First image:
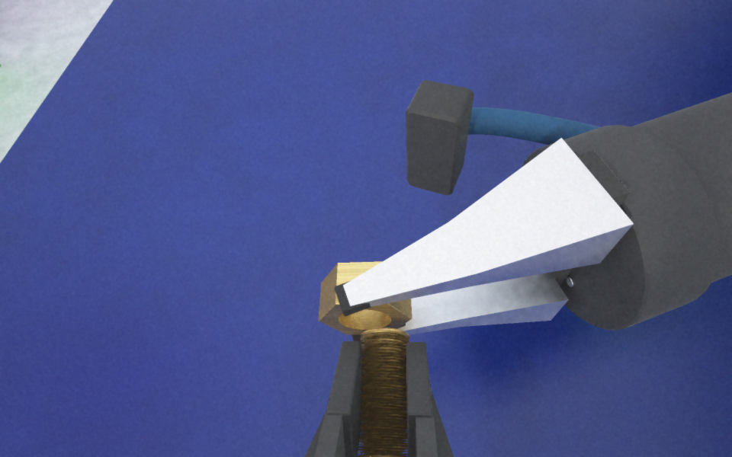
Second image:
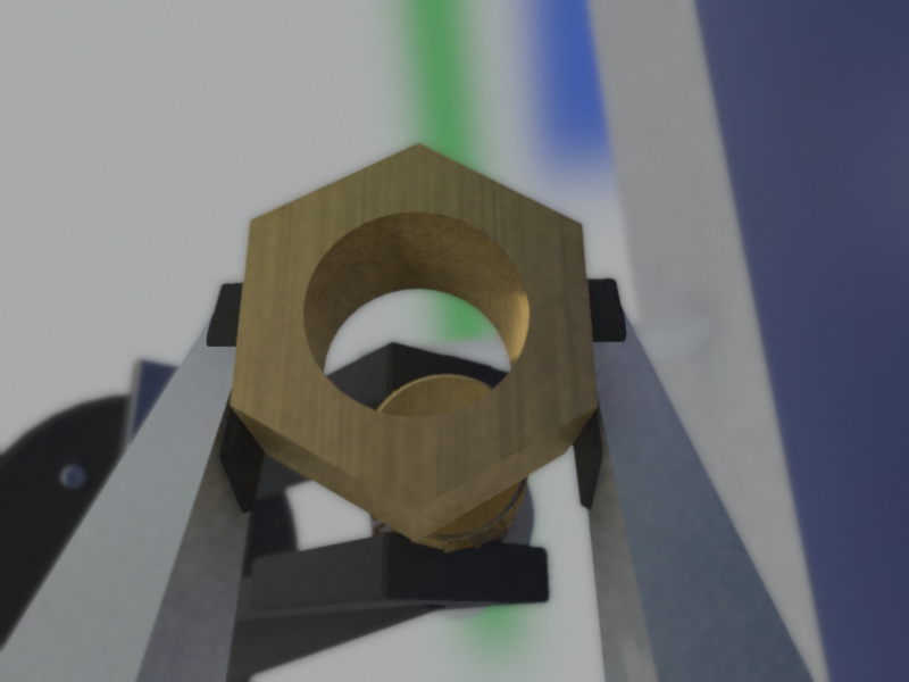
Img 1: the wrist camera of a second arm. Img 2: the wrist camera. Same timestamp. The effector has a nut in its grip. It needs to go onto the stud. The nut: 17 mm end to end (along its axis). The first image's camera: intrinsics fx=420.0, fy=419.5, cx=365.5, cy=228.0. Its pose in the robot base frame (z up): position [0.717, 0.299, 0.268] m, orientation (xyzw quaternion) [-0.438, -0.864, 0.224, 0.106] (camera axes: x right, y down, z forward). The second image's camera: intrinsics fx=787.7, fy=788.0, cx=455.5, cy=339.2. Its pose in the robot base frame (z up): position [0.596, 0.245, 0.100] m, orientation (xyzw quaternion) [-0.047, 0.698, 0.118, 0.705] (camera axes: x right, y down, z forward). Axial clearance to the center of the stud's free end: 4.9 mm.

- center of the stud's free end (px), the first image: (385, 335)
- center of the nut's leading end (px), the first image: (364, 320)
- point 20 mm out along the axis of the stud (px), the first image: (385, 287)
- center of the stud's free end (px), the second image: (446, 452)
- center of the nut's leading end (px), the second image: (418, 373)
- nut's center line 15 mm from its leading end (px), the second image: (416, 317)
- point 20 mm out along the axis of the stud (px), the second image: (441, 402)
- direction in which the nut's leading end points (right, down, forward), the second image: [-0.04, 0.39, 0.92]
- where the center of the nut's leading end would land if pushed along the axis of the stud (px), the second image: (420, 386)
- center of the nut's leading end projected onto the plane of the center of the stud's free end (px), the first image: (364, 332)
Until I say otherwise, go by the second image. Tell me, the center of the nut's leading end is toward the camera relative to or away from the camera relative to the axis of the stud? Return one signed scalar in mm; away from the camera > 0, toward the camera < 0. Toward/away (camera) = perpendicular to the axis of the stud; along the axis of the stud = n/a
8
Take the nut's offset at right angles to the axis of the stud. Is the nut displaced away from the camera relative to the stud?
Yes
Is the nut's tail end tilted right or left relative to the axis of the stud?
right
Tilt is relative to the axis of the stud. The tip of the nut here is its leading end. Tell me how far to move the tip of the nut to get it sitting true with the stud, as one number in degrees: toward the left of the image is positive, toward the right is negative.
-3°
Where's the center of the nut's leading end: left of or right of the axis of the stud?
left
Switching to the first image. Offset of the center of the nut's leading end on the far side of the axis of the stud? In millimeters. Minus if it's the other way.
-2
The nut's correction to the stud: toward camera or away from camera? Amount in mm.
Away from camera, 2 mm.
